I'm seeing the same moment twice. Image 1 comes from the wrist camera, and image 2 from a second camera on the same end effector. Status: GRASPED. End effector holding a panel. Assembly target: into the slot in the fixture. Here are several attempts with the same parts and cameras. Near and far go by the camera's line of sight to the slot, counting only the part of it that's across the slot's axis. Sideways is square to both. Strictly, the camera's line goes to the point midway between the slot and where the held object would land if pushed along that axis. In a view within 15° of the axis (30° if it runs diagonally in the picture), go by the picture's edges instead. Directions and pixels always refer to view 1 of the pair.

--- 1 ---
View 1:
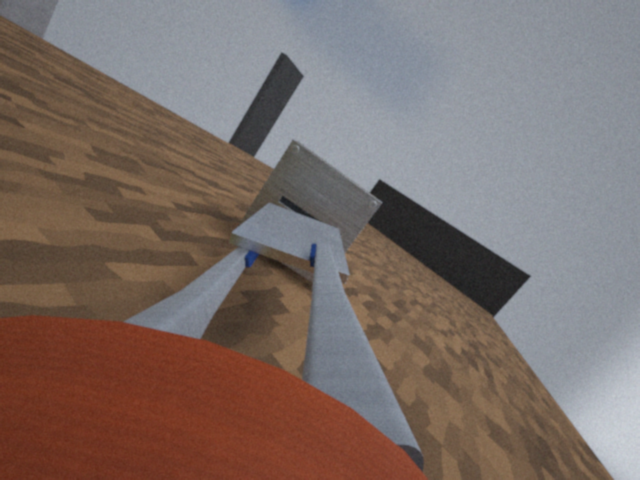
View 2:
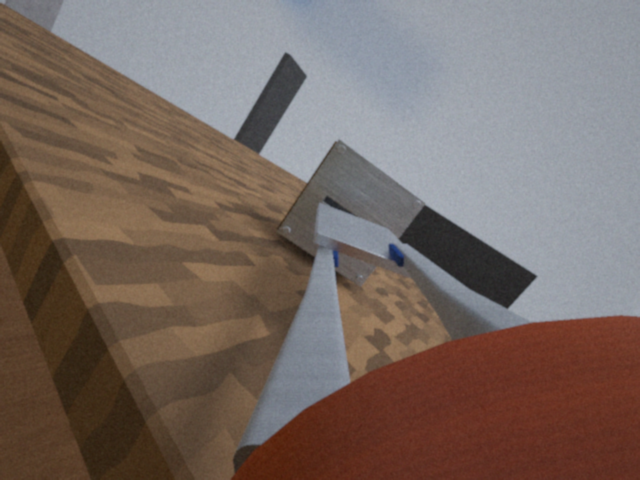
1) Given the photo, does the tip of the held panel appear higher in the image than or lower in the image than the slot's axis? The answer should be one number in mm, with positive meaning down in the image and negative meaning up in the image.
-3
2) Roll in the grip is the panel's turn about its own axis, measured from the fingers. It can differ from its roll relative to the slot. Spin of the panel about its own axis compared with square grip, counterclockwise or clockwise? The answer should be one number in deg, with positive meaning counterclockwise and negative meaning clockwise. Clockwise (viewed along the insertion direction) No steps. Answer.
-22
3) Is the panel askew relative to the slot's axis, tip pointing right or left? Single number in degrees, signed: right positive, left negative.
0
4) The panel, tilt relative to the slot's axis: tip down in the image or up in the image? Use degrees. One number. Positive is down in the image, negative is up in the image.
-2
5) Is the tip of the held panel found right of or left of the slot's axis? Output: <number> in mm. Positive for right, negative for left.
-2
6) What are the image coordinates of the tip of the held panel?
(303, 219)
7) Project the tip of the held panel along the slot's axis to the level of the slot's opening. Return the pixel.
(305, 213)

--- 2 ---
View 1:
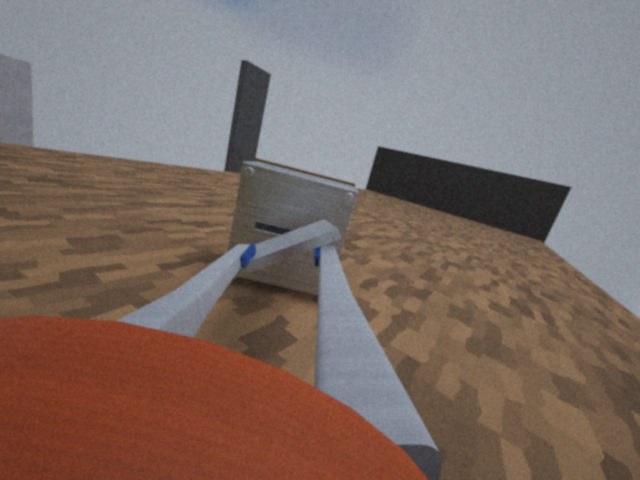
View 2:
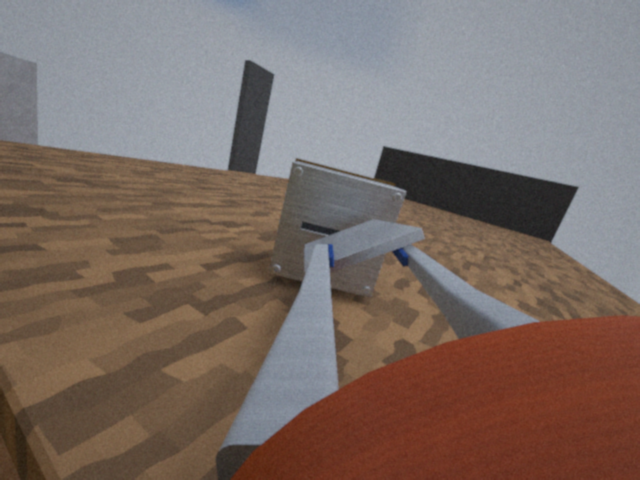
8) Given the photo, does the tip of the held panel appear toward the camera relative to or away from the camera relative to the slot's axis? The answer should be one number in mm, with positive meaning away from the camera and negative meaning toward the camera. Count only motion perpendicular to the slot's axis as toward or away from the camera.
-3
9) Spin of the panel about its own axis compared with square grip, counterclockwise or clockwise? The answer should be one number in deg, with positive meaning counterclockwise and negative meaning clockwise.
+19
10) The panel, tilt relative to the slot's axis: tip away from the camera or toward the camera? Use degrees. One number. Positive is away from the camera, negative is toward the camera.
+10
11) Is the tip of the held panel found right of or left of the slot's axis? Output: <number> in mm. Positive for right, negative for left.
+2
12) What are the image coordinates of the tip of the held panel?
(291, 235)
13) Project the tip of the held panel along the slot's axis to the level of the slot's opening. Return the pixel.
(292, 230)
